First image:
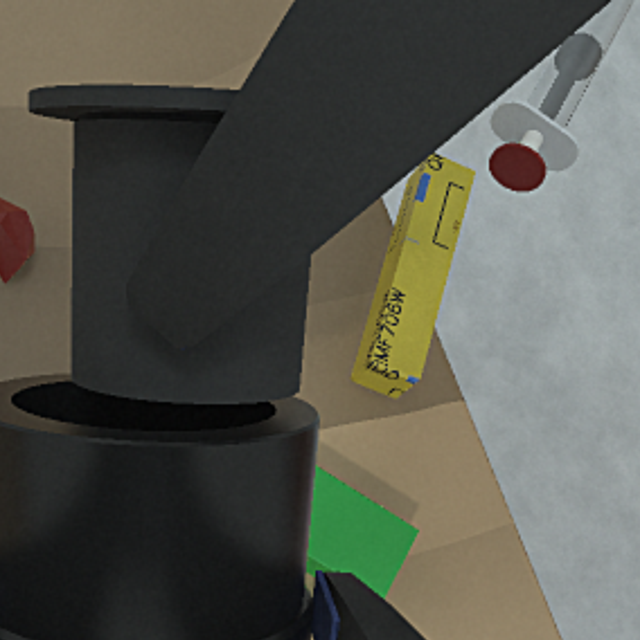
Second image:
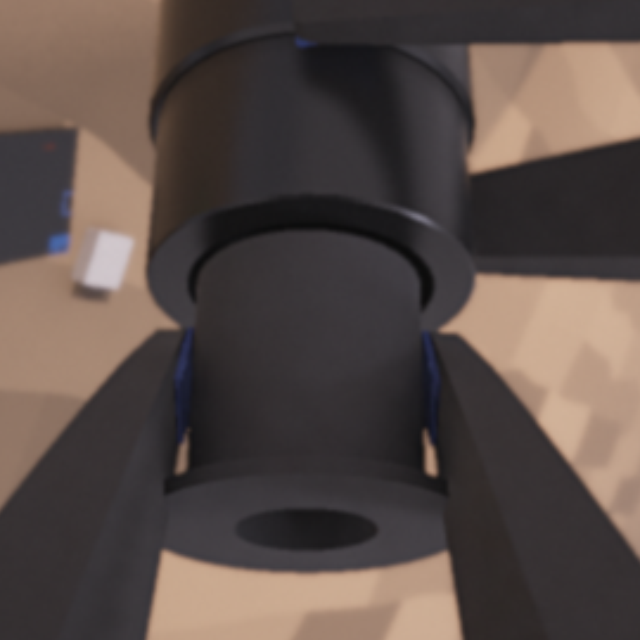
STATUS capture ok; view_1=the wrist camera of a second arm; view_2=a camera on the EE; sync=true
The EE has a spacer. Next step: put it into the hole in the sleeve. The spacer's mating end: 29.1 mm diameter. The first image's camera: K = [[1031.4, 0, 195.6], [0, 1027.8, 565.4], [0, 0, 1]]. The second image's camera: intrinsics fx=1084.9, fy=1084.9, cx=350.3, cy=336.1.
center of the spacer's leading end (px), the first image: [185, 381]
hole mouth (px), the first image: [144, 402]
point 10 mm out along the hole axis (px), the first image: [147, 322]
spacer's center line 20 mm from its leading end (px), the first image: [193, 216]
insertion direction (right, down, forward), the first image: [-0.05, 0.94, 0.34]
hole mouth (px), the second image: [311, 290]
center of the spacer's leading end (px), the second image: [308, 290]
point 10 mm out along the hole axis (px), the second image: [310, 356]
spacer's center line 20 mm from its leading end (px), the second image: [307, 432]
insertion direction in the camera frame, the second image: [-0.01, -0.89, 0.46]
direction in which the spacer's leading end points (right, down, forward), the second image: [-0.01, -0.89, 0.46]
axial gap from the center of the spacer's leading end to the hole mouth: 2.9 mm
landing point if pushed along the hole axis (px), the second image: [309, 271]
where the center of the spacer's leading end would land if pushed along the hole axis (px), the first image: [184, 404]
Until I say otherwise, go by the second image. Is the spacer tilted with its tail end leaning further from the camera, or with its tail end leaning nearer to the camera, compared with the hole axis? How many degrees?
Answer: 0°
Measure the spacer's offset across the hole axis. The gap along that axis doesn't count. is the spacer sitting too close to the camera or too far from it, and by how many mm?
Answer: too close to the camera, 5.1 mm
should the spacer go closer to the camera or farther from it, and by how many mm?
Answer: farther from the camera, 5.1 mm
